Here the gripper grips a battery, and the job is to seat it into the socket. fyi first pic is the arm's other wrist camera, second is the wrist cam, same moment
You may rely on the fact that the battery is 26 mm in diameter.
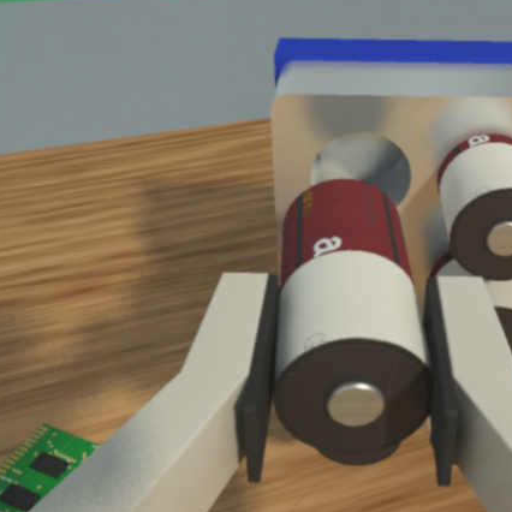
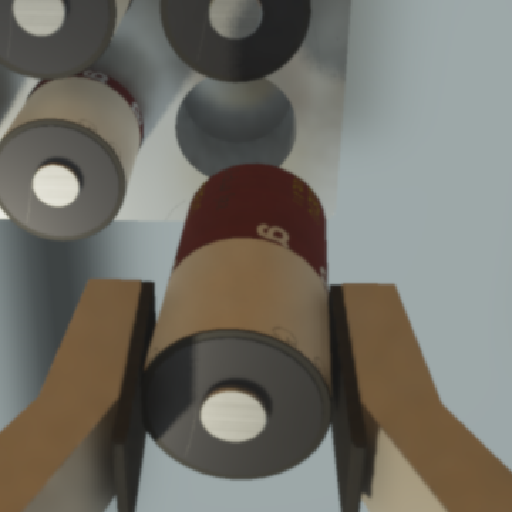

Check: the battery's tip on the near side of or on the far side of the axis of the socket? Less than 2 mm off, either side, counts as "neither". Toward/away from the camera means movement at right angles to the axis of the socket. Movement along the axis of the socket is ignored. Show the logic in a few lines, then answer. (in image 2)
Image 2: tip at (256, 225), socket at (235, 129)
Image 1: tip at (341, 229), socket at (361, 177)
Let g be the gap along the axis, d the offset away from image 2's camera, and s the offset to the right in image 2
s ≈ 4.3 mm
In image 2 it looks 17.7 mm out along the axis: 0.39 g + 0.92 d - 0.03 s = 17.7
In image 1 it looks 11.3 mm out along the axis: 0.48 g - 0.88 d - 0.01 s = 11.3
Solving: g = 33.3 mm, d = 5.3 mm
Answer: far side
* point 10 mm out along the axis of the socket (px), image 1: (361, 196)
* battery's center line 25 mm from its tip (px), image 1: (347, 301)
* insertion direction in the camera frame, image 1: [0.01, -0.50, 0.87]
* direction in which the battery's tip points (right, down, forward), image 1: [-0.06, -0.50, 0.86]
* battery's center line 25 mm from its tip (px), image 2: (246, 302)
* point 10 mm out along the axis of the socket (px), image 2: (235, 147)
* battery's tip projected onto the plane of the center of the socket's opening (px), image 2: (255, 151)
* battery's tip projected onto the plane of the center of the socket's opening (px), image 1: (344, 159)
